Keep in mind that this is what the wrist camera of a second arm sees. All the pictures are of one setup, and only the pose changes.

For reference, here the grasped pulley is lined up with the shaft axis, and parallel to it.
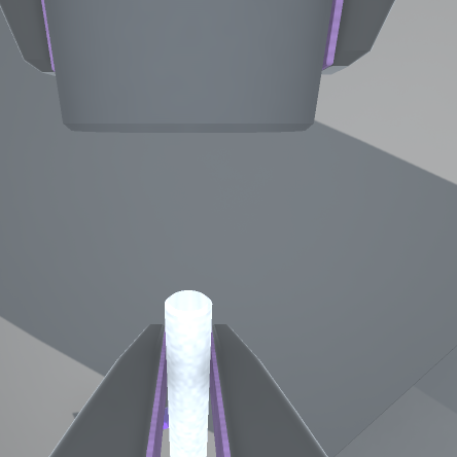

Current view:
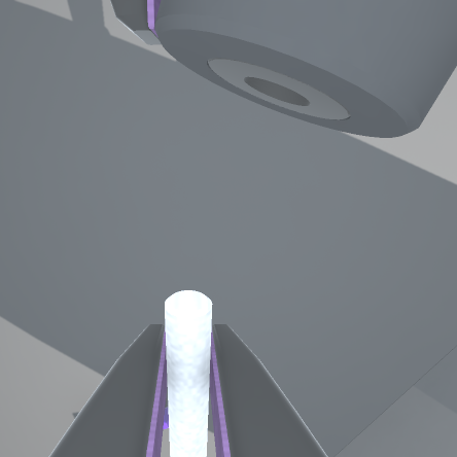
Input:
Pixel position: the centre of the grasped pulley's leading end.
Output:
(276, 92)

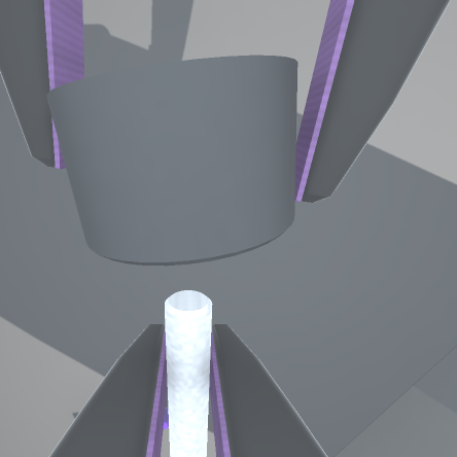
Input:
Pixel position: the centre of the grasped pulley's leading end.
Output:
(189, 224)

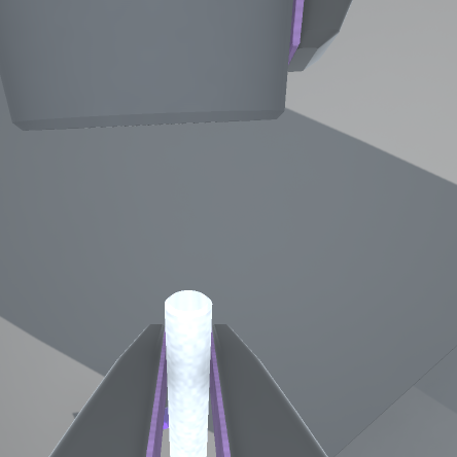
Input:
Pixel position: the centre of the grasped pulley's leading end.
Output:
(153, 124)

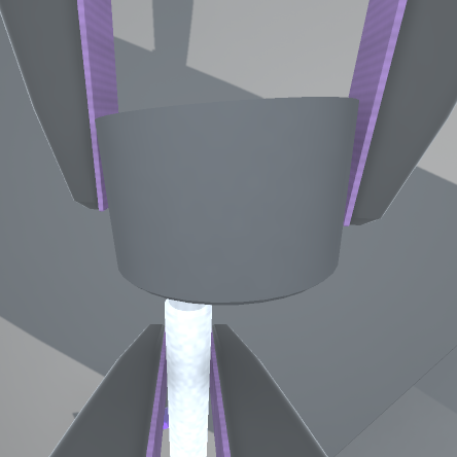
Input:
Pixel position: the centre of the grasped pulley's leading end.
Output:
(223, 254)

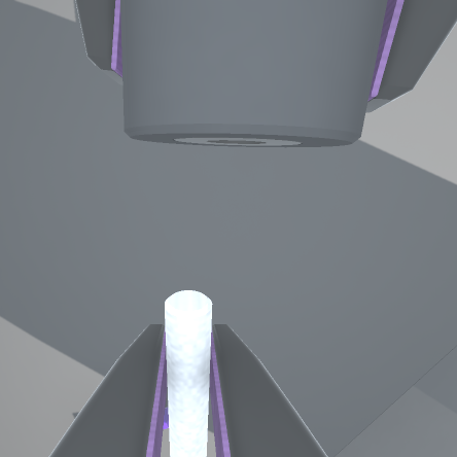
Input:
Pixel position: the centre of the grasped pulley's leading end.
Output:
(236, 142)

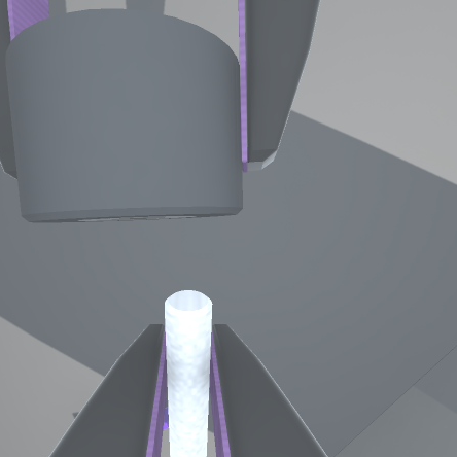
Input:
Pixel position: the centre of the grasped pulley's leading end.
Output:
(138, 218)

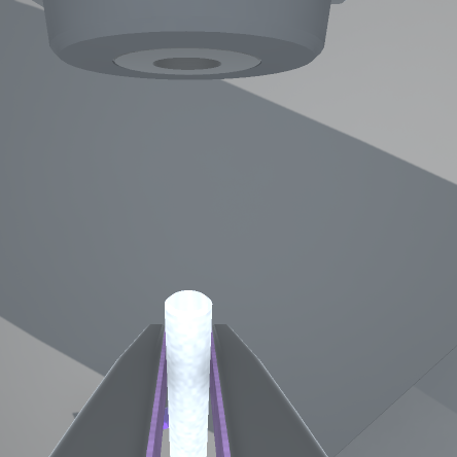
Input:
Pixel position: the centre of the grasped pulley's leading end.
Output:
(187, 64)
